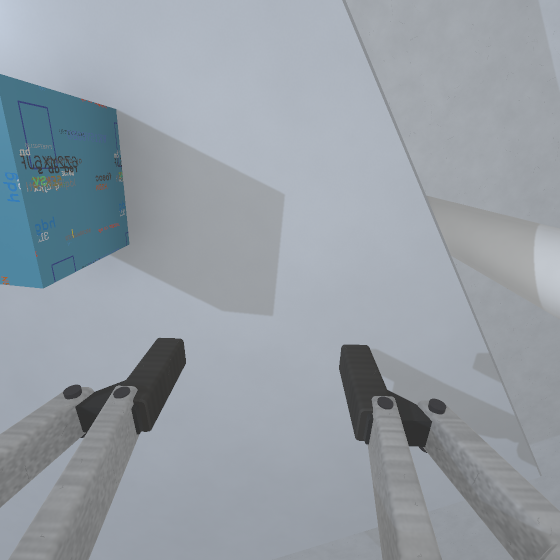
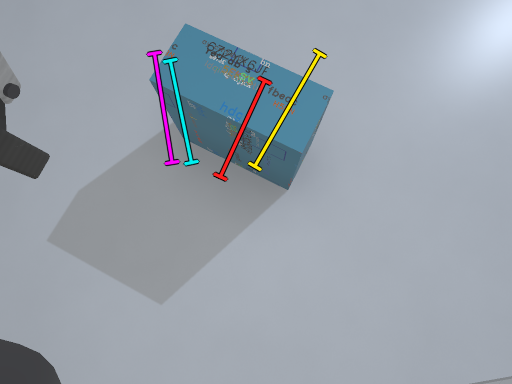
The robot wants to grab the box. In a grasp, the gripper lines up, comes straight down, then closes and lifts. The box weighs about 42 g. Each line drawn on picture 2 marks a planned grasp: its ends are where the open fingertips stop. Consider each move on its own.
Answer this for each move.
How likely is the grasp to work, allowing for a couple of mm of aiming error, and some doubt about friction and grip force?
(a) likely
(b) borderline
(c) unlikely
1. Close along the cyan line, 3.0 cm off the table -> c
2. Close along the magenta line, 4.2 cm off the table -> c
